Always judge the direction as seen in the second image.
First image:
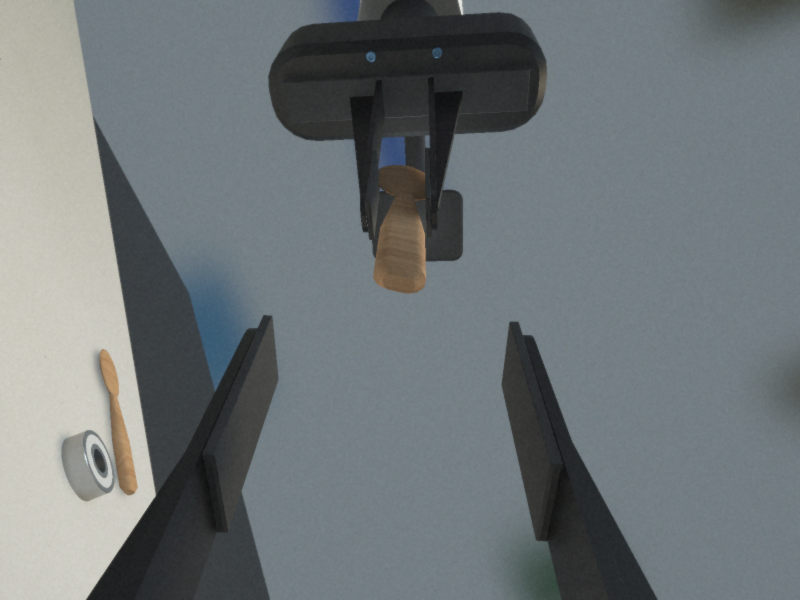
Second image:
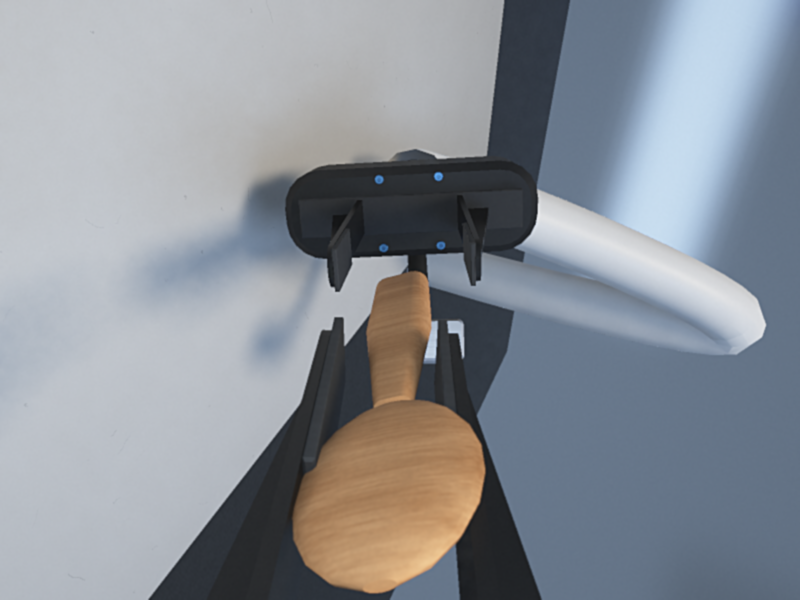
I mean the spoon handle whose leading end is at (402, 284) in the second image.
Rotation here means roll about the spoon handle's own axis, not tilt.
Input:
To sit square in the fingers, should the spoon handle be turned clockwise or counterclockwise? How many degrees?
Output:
Clockwise, 16 degrees
